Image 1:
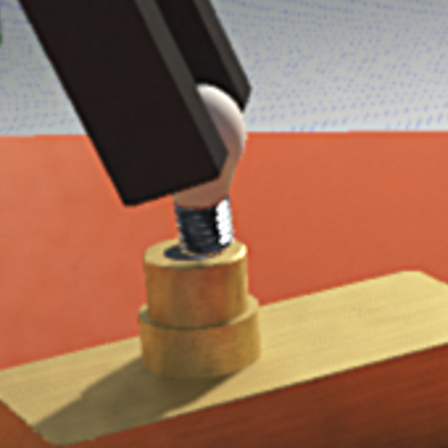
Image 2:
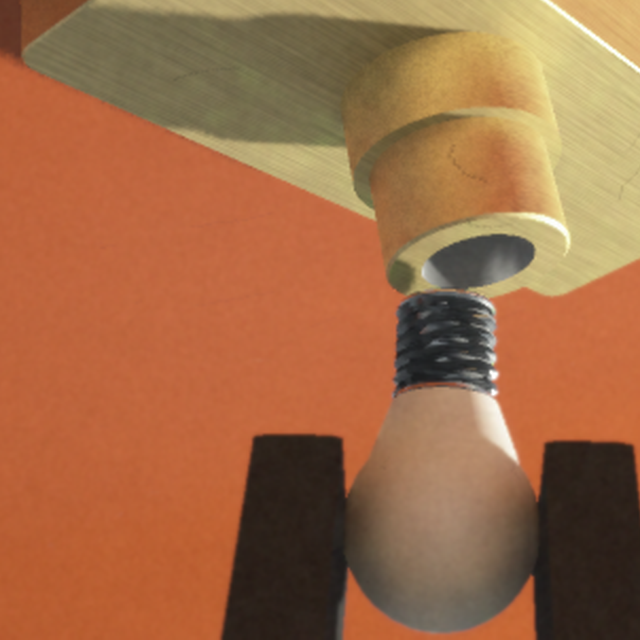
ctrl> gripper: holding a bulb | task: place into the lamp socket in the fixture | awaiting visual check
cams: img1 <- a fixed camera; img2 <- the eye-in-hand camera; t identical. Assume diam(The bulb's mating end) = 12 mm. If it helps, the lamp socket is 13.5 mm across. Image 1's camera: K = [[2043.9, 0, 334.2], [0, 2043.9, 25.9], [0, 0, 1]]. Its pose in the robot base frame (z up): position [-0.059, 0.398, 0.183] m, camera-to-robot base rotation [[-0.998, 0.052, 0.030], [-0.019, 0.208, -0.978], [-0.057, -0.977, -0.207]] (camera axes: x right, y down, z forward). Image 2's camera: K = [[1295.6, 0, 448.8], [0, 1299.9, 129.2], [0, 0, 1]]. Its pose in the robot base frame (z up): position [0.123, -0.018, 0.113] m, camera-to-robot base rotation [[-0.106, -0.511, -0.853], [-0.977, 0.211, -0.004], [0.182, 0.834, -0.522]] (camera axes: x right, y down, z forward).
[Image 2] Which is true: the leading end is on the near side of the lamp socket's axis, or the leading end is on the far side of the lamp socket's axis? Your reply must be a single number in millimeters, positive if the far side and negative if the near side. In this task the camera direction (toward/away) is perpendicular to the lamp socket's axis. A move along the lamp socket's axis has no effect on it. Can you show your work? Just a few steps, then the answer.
Image 2: leading end at (446, 307), lamp socket at (478, 262)
Image 1: leading end at (206, 243), lamp socket at (194, 251)
Let g be the gap along the axis, d the offset away from image 2's camera, and s the offset to the right in image 2
s ≈ -4.8 mm
In image 2 it looks 4.3 mm out along the axis: 0.9 g + 0.43 d + 0.01 s = 4.3
In image 1 it looks 2.7 mm across the axis (right is positive): 0.99 d + 0.12 s = 2.7
Solving: g = 3.3 mm, d = 3.3 mm
Answer: 3.3
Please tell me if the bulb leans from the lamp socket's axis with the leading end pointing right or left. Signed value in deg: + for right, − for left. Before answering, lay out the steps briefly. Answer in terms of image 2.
Leading end at (446, 307)
30 mm back along its center line: (440, 572)
If it were straight, that would be at (498, 566)
The difference has a component of 57.6 px left
At about 9.53 px/mm, that's 57.6 / 9.53 = 6.0 mm
Its back end leans asin(6.0 / 30) = 12° that way, so its leading end points right
Answer: 12
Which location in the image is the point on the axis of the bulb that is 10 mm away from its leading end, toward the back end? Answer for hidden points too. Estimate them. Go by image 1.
(201, 201)
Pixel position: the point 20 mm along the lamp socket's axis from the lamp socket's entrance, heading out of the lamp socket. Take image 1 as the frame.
(187, 160)
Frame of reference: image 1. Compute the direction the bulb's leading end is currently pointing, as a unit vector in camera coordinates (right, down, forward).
[0.07, 0.91, 0.40]
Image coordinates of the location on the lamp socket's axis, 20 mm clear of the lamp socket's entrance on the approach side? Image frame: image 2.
(514, 427)
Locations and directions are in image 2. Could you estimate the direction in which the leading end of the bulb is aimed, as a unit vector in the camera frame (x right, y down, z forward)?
[0.02, -0.85, 0.52]
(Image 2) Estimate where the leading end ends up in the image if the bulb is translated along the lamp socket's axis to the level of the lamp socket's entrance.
(441, 282)
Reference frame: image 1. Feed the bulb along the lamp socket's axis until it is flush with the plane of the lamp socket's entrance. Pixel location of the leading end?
(207, 257)
